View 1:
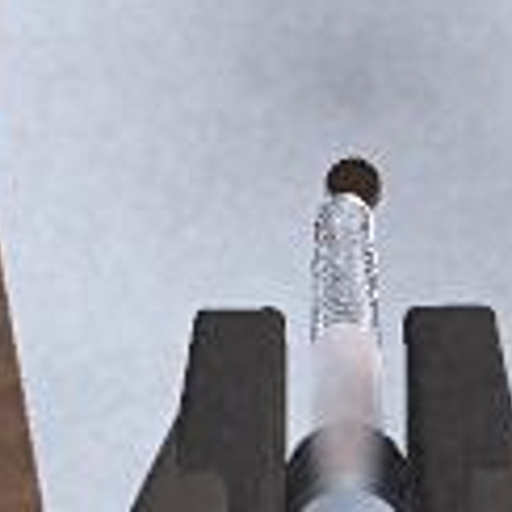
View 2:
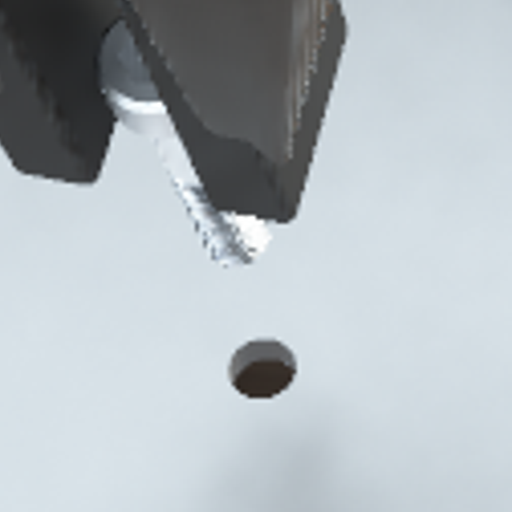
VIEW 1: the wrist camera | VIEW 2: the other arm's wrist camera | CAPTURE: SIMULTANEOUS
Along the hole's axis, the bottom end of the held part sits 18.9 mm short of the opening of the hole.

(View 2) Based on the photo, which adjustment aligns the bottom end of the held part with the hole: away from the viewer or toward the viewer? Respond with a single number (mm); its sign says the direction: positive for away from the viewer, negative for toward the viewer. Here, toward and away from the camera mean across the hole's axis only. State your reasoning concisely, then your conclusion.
View 2: tip at [237, 238], hole at [262, 368]
View 1: tip at [343, 221], hole at [353, 187]
Let g be the gap along the axis, d the offset away from view 2's camera, and s the offset to the right in view 2
s ≈ 0.4 mm
In view 2 it looks 11.9 mm out along the axis: 0.49 g + 0.87 d = 11.9
In view 1 it looks 3.0 mm out along the axis: 0.3 g - 0.85 d - 0.44 s = 3.0
Solving: g = 19.0 mm, d = 3.0 mm
So: -3.0
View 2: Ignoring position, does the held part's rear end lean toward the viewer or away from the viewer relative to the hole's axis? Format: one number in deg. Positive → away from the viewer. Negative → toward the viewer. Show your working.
If it were straight, the held part would be seen about 32° from end-on
It's seen about 23° from end-on
Its rear end leans 32 - 23 = 9° toward the viewer, so its tip points away from the viewer
So: -9
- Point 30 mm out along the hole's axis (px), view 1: [354, 299]
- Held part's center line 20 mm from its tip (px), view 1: [345, 354]
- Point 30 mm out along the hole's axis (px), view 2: [224, 200]
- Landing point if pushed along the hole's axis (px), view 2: [260, 341]
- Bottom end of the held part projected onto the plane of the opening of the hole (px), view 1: [344, 161]
